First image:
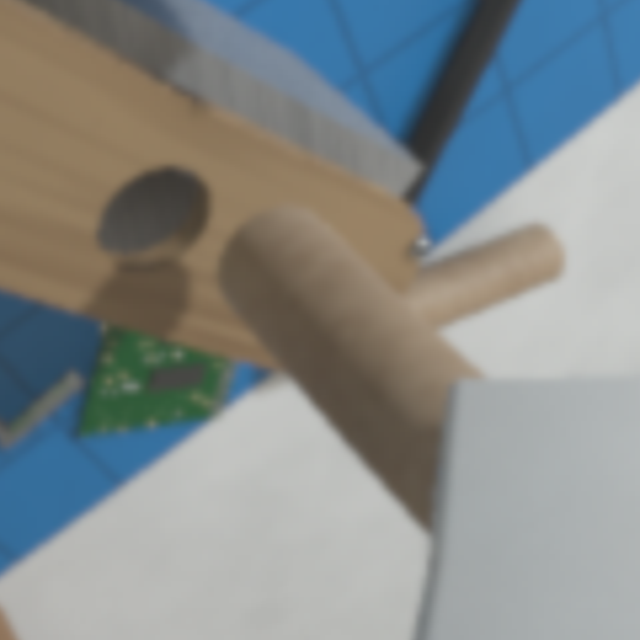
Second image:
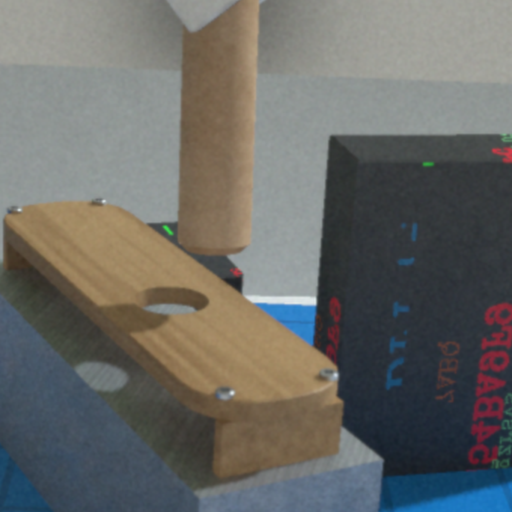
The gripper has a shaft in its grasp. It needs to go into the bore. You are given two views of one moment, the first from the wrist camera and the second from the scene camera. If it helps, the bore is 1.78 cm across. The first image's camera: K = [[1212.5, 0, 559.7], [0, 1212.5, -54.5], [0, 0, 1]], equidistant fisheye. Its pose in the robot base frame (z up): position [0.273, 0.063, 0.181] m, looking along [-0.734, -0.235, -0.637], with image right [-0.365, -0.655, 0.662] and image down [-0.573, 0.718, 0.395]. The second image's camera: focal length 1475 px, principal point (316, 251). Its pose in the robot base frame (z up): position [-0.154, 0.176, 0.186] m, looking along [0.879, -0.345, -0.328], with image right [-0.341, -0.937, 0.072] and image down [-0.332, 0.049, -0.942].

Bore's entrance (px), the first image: (155, 220)
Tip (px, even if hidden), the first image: (268, 255)
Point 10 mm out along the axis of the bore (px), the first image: (188, 262)
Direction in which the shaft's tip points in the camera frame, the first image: [-0.61, -0.29, 0.73]
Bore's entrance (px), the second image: (171, 300)
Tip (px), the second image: (213, 250)
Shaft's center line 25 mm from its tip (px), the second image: (217, 141)
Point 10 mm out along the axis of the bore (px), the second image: (173, 259)
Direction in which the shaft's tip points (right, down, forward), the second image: [-0.04, 0.98, 0.19]
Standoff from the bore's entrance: 14 mm
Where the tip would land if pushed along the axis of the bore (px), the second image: (210, 307)
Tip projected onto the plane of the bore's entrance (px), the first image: (217, 198)
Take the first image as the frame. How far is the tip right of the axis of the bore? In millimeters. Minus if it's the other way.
9
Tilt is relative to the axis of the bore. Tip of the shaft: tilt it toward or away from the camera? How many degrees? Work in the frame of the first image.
Toward, 9°
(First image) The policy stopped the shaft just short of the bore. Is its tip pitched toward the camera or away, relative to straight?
Its tip is pitched away from the camera.
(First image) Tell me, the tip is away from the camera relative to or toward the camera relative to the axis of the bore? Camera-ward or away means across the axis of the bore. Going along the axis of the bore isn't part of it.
Away
